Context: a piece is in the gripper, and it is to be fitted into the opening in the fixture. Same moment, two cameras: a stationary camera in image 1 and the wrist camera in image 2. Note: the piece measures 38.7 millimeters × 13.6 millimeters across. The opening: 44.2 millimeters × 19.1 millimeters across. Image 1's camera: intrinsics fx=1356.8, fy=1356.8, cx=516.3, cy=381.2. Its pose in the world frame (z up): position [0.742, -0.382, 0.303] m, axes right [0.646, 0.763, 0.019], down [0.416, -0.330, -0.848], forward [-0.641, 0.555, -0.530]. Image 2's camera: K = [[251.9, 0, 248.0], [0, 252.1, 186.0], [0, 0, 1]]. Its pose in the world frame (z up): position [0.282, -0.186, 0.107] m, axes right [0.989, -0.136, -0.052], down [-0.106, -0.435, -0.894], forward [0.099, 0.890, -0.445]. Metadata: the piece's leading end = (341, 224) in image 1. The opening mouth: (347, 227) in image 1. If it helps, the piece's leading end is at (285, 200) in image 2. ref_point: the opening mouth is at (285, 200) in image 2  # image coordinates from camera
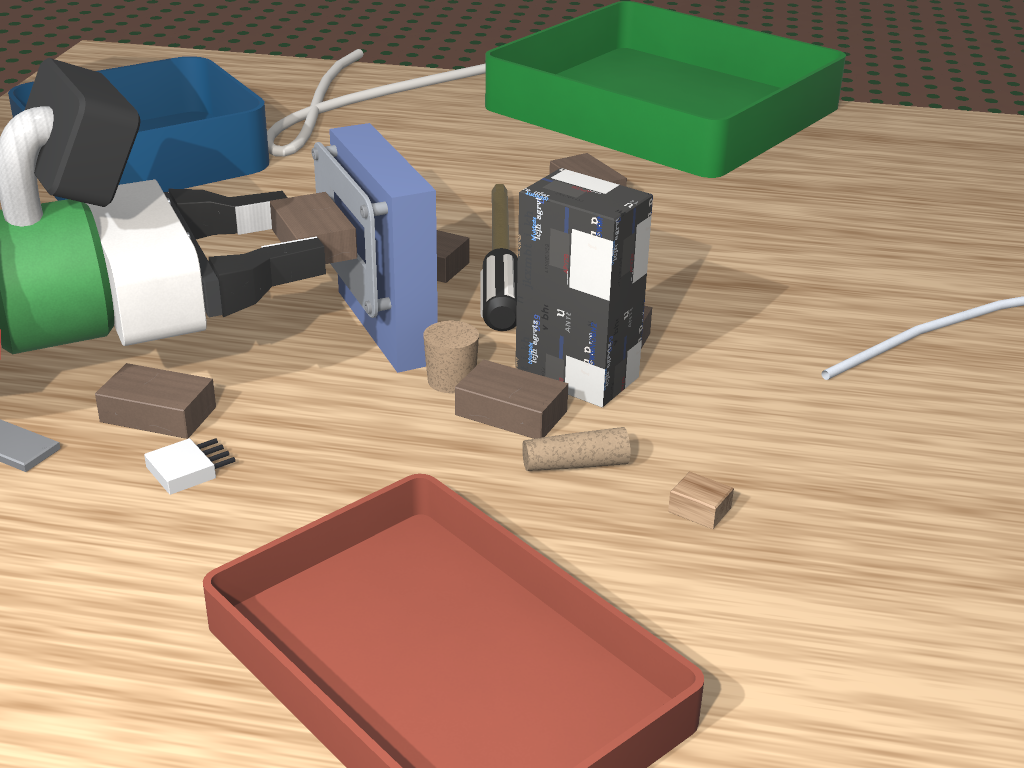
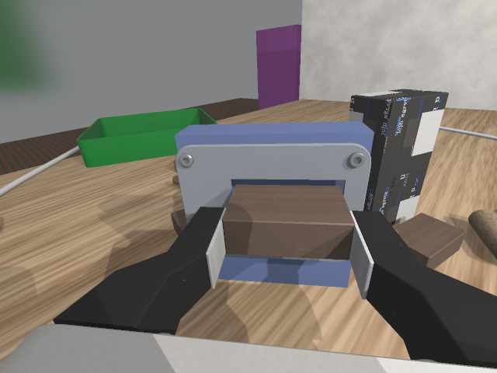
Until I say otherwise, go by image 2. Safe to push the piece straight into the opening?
Yes. It's lined up and straight, so push it straight in.
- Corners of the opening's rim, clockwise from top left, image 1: (329, 185), (364, 227), (366, 269), (332, 226)
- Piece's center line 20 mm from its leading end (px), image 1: (295, 232)
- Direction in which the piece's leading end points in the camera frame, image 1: [0.91, -0.21, 0.36]
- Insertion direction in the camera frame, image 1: [0.91, -0.21, 0.36]
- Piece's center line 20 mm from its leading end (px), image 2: (285, 231)
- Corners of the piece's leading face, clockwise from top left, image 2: (237, 185), (337, 186), (334, 215), (239, 212)
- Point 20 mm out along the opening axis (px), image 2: (285, 230)
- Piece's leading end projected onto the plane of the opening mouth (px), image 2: (285, 197)
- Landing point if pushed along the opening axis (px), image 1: (347, 223)
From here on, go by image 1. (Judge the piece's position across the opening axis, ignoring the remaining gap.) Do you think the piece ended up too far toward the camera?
Yes
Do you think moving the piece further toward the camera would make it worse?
Yes
